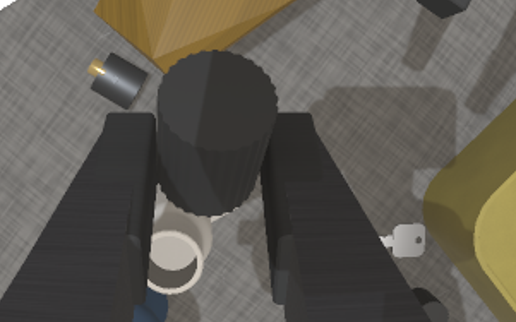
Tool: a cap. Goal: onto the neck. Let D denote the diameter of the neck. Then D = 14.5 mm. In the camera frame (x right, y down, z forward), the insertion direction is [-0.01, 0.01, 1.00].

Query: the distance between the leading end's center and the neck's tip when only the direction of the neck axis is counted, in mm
8.5 mm

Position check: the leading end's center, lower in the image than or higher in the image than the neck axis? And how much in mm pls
Higher, 21.2 mm

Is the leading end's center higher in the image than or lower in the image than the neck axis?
Higher

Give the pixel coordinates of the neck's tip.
(169,262)

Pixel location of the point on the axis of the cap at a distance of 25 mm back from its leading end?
(217,101)

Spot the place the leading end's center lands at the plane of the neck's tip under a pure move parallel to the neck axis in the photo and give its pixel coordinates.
(206,165)

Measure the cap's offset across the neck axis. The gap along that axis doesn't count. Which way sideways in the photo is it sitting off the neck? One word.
right

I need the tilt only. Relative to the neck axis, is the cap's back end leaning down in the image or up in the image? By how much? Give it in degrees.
Up, 35 degrees

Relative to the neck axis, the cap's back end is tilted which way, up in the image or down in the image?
Up

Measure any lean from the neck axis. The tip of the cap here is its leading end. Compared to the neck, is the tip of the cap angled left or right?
Left.

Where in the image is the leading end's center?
(206,170)
